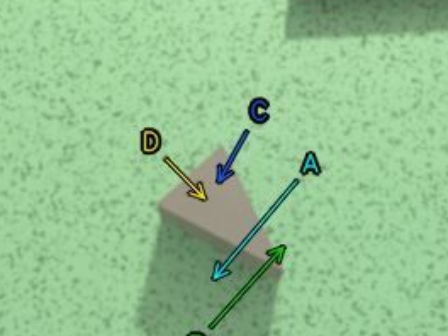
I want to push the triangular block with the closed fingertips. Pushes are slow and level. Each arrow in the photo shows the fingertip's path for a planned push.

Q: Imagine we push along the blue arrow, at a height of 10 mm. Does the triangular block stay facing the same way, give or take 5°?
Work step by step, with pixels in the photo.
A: The push goes from (246, 131) to (219, 181).
In the photo, it goes mostly down.
The center of mass is at (220, 213).
The push's line passes left of the center of mass.
Pushing down, left of the center of mass, turns it counterclockwise.
Answer: No
